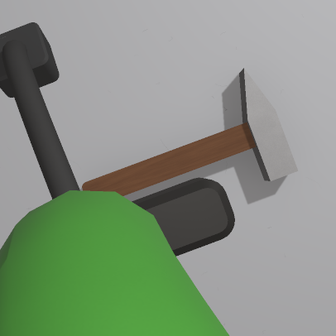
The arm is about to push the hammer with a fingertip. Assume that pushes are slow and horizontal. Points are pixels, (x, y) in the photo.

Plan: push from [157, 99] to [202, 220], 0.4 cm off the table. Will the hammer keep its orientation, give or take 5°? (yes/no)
no
